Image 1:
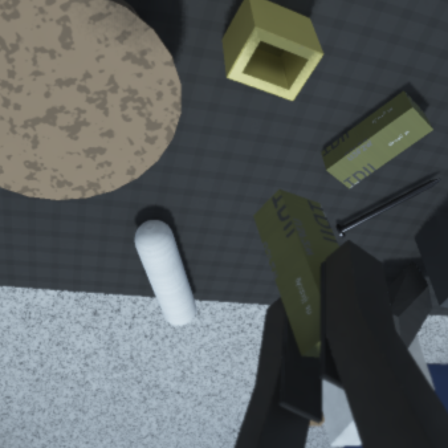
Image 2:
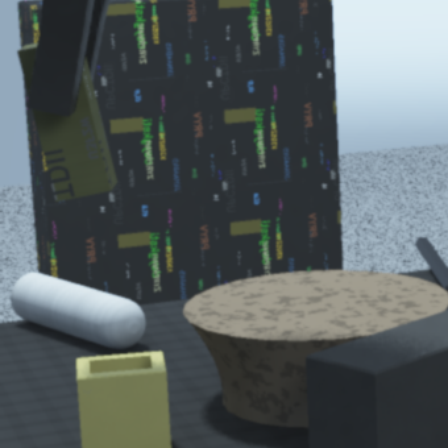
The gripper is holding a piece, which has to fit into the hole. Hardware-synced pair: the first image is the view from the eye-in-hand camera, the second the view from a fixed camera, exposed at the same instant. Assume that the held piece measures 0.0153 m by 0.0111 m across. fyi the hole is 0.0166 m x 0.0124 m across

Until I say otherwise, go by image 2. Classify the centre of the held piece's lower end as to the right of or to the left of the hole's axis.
left
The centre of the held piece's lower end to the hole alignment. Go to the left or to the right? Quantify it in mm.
right, 5.8 mm
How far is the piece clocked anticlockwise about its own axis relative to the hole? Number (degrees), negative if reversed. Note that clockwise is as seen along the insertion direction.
-11
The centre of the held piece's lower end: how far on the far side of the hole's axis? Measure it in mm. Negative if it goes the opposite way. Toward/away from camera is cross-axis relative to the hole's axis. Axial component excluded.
16.1
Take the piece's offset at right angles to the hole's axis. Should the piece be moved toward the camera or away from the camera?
toward the camera
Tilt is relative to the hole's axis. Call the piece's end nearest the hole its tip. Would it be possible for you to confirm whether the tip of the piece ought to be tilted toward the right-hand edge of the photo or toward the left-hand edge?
It ought to be tilted toward the left-hand edge.
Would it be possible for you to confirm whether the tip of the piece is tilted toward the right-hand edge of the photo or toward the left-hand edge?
It is tilted toward the right-hand edge.
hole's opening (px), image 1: (275, 66)
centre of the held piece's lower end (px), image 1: (287, 209)
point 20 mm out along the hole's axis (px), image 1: (284, 102)
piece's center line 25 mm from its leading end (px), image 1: (317, 286)
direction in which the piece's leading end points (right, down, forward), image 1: [-0.32, -0.82, 0.47]
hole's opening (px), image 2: (120, 364)
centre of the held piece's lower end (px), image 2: (86, 191)
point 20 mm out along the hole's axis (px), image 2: (115, 292)
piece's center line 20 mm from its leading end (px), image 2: (69, 121)
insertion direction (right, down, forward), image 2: [0.03, 0.98, 0.21]
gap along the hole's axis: 45.0 mm
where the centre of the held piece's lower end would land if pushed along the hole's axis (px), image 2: (97, 349)
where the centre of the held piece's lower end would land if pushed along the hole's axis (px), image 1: (267, 111)
